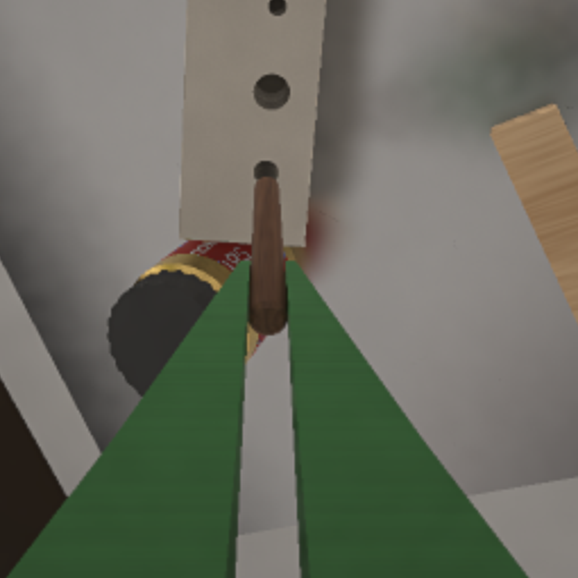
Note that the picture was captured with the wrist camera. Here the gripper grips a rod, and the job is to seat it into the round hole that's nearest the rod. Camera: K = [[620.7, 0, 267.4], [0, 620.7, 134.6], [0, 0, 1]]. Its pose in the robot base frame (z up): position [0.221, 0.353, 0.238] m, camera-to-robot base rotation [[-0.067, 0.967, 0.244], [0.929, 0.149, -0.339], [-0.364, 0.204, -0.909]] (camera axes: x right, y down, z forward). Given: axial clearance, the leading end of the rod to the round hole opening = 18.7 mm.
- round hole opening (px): (266, 172)
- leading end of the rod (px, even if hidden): (266, 187)
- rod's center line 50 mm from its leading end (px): (267, 256)
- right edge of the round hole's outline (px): (278, 172)
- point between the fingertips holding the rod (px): (267, 267)
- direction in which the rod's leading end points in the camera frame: [0.00, -0.25, 0.97]
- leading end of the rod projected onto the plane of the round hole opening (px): (266, 169)
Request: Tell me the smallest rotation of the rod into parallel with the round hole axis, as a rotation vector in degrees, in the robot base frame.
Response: [0, 0, 0]
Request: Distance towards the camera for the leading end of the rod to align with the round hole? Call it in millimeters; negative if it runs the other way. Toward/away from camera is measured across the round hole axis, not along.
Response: -1
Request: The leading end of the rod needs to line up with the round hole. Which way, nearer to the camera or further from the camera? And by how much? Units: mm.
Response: further, 1 mm
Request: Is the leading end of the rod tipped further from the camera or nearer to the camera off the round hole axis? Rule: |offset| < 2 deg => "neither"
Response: neither
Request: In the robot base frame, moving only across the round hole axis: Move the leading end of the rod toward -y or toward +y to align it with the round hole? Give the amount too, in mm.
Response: 0 mm
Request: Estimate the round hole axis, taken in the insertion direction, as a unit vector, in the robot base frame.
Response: [0.00, -0.36, -0.93]
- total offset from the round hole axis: 1 mm
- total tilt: 1 deg
